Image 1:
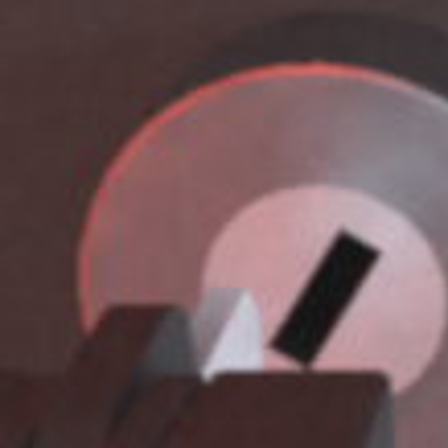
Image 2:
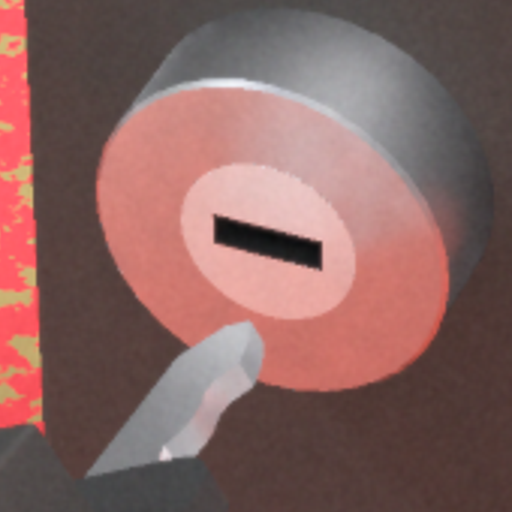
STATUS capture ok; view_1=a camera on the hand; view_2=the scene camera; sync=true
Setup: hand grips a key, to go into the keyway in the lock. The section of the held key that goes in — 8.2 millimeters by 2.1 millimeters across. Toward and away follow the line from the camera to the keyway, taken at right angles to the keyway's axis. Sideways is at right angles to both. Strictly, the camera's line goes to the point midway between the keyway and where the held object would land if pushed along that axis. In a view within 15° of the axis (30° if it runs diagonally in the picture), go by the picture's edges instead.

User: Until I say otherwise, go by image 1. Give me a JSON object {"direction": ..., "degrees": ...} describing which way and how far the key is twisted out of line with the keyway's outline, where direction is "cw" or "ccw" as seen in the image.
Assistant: {"direction": "ccw", "degrees": 33}
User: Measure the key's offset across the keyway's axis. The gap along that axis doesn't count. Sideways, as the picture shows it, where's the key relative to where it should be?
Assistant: Too far left
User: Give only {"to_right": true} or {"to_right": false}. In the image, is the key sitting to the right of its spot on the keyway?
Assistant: {"to_right": false}
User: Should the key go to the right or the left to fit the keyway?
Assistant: It should go to the right.
